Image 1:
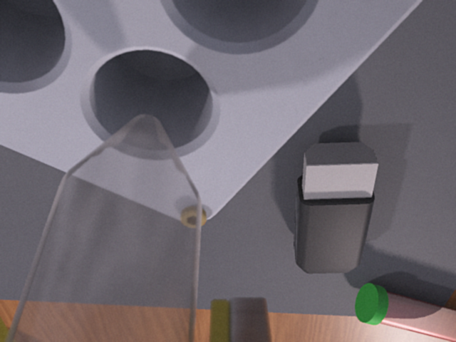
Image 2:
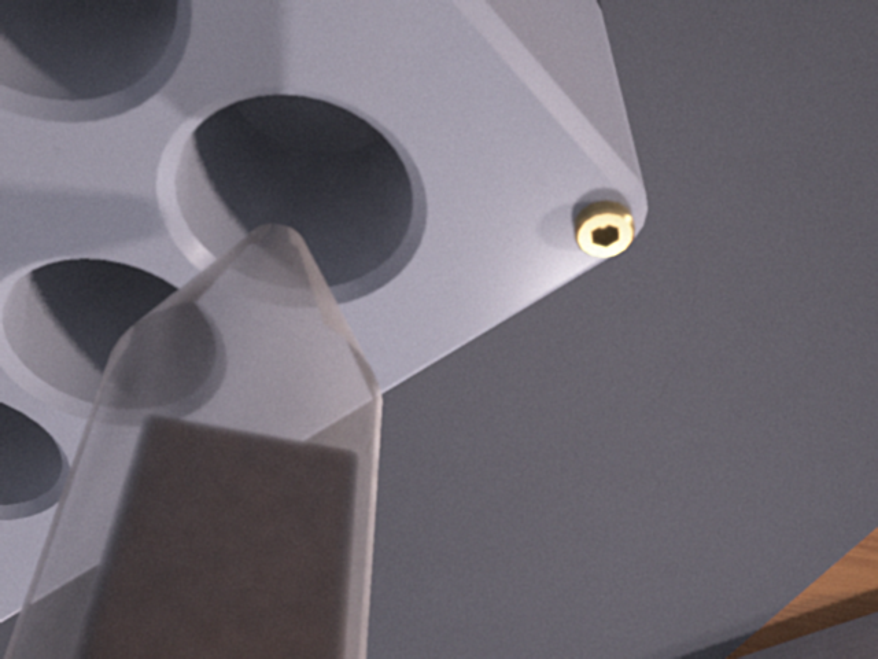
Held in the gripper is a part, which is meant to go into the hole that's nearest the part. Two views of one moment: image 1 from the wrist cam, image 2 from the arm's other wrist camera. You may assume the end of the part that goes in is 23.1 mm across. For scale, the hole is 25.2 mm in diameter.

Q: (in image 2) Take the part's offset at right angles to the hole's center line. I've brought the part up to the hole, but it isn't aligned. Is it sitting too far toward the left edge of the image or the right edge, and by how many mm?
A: The left edge, 0.9 mm

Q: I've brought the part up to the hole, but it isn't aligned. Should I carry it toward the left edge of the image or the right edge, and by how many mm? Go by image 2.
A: The right edge, 0.9 mm

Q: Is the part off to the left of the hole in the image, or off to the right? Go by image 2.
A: It's off to the left.
